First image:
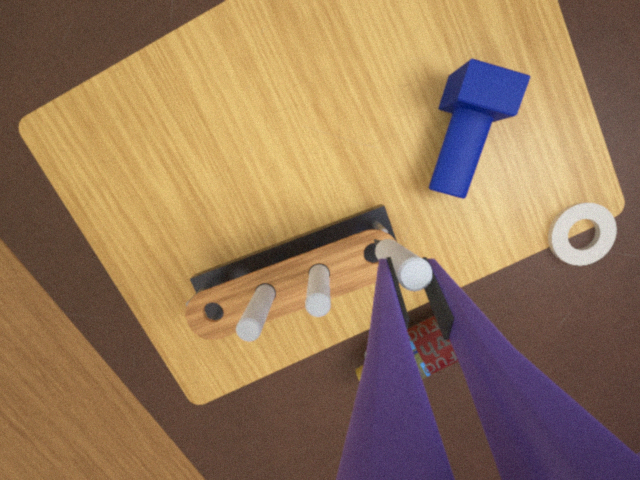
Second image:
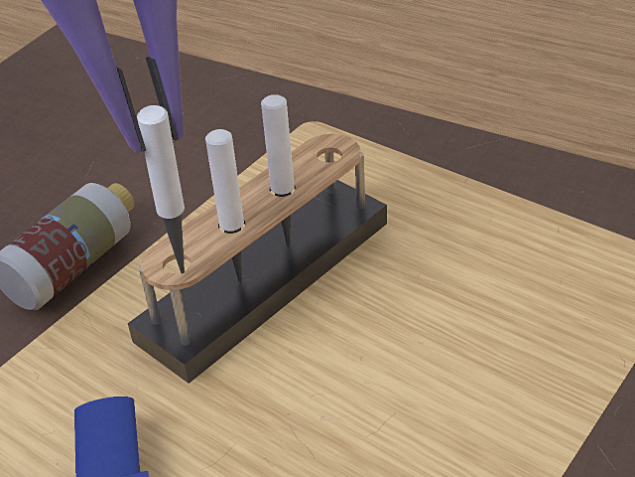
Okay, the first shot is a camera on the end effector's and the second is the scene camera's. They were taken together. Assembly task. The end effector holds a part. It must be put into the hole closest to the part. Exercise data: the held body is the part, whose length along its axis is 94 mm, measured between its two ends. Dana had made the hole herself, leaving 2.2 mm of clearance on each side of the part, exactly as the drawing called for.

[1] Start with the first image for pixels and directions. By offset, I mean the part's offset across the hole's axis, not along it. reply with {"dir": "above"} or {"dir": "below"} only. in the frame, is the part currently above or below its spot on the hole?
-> {"dir": "above"}
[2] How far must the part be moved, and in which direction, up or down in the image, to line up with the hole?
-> 8.6 mm down
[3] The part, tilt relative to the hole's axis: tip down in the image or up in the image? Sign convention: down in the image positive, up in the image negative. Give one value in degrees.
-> +4
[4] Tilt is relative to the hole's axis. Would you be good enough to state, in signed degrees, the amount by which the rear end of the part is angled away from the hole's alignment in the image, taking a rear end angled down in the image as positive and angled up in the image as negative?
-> -4°
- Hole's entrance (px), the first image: (374, 253)
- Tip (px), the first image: (375, 240)
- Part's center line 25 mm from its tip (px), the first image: (382, 246)
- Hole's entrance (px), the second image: (176, 263)
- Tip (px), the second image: (182, 272)
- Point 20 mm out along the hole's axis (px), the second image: (170, 231)
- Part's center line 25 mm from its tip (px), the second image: (175, 234)
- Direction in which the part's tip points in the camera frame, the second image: [0.03, 0.71, 0.70]
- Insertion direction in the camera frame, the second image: [0.06, 0.75, 0.66]
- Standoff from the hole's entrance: 1.4 mm
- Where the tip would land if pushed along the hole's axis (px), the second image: (183, 274)
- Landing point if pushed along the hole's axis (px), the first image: (374, 240)
